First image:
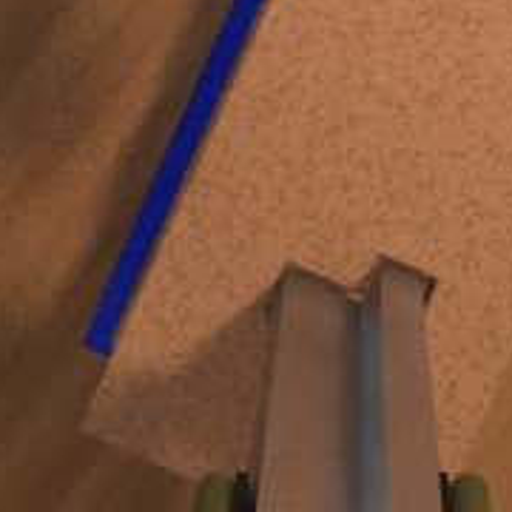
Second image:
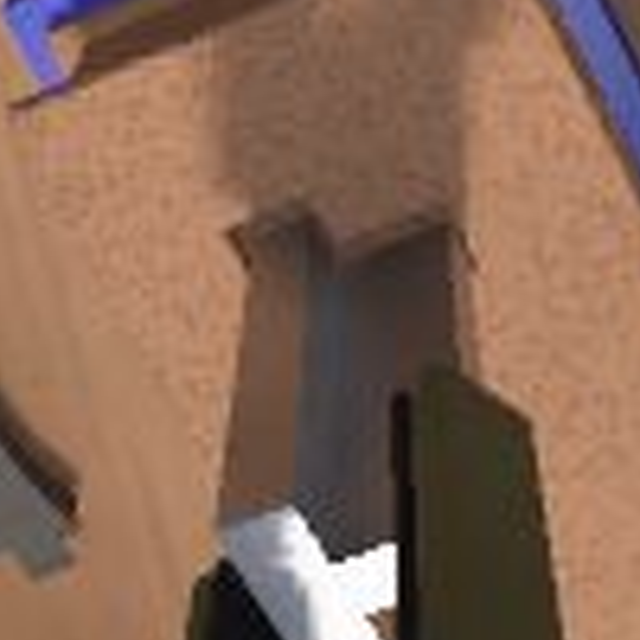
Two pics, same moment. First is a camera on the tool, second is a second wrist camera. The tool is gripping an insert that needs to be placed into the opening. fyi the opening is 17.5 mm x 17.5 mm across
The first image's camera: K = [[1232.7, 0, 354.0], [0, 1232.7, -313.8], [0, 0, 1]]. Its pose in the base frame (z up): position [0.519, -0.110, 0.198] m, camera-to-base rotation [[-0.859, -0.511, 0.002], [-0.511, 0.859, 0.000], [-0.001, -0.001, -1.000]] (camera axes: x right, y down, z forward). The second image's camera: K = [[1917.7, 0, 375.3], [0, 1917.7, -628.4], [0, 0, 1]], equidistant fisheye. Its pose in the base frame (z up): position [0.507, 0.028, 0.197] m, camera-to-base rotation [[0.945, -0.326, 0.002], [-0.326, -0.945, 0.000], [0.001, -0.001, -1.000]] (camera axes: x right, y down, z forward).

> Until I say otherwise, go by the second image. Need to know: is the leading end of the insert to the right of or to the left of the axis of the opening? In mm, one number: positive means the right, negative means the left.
0.9
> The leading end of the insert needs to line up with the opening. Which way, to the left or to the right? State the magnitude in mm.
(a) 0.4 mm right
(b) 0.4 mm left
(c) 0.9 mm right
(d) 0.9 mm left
d
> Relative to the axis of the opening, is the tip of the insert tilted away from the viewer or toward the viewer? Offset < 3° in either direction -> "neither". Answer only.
neither
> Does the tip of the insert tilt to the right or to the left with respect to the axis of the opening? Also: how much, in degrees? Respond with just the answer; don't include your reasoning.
0°
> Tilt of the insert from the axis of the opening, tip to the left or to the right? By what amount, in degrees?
0°
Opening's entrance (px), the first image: (342, 317)
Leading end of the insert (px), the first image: (337, 313)
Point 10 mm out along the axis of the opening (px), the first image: (341, 363)
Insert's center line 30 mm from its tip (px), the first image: (331, 470)
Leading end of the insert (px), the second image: (375, 275)
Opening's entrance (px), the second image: (364, 275)
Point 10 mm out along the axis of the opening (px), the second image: (364, 330)
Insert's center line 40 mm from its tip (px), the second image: (378, 538)
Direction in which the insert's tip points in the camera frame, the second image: [-0.01, 0.00, 1.00]
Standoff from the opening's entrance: 0.2 mm
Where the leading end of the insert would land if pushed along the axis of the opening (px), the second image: (375, 274)
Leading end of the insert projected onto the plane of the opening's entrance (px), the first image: (337, 312)
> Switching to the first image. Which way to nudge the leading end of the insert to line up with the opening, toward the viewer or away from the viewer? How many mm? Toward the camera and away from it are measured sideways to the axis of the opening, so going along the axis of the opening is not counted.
Away, 0.6 mm
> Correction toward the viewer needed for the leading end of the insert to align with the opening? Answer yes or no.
No
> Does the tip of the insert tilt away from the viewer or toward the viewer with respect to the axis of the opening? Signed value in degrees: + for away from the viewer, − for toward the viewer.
0
